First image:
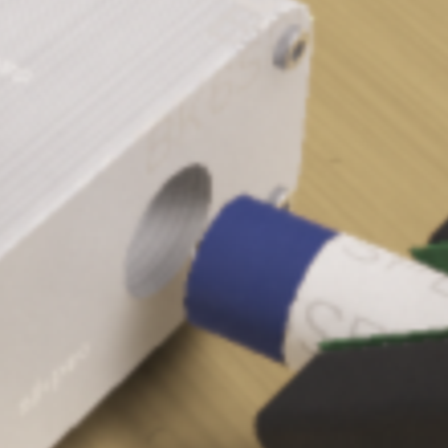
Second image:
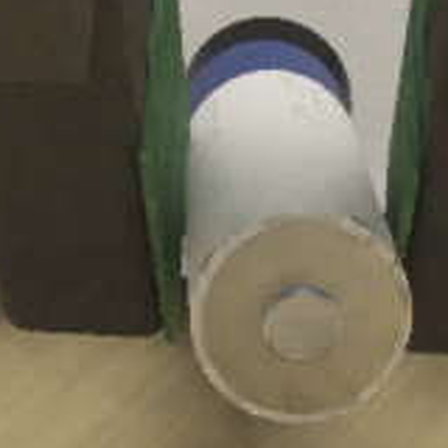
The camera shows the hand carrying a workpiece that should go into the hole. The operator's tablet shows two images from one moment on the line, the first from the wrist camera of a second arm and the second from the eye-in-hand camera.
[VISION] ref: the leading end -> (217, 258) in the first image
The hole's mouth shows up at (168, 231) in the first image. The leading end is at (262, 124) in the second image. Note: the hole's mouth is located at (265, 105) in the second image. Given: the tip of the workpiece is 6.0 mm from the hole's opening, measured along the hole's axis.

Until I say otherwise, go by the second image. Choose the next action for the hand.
Tilt the workpiece's rear end 5.1° left and 2.1° to the far side, pivoting on its leading end. Then push it straight in.
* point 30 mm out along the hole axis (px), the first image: (425, 370)
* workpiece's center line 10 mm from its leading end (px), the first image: (306, 296)
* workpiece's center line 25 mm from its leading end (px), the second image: (279, 208)
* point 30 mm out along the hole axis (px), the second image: (248, 211)
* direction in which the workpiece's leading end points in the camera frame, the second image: [0.00, -0.49, 0.87]
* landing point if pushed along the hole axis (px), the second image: (265, 105)
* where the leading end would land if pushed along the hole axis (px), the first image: (168, 231)
